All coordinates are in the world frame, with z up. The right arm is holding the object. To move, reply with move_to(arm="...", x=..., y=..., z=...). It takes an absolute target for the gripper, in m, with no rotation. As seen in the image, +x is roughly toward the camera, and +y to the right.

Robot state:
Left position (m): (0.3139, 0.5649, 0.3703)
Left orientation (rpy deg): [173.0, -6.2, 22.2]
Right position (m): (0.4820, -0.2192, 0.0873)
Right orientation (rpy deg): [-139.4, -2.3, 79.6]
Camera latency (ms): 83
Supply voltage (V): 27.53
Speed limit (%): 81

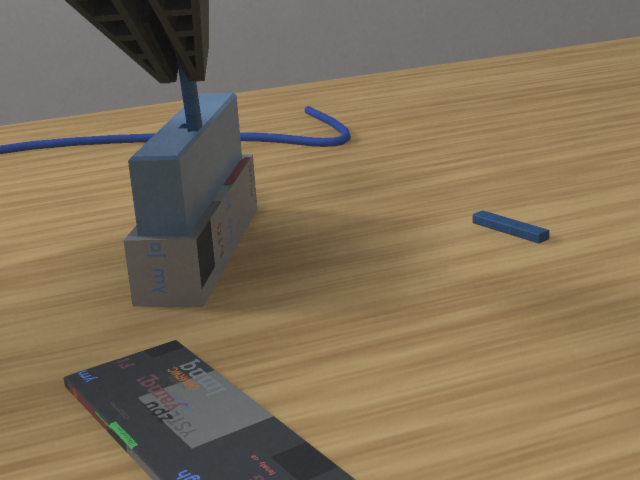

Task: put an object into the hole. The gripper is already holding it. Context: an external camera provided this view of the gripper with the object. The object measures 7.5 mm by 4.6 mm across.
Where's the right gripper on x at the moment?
0.4820 m
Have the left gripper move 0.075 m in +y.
move_to(arm="left", x=0.3139, y=0.6399, z=0.3703)
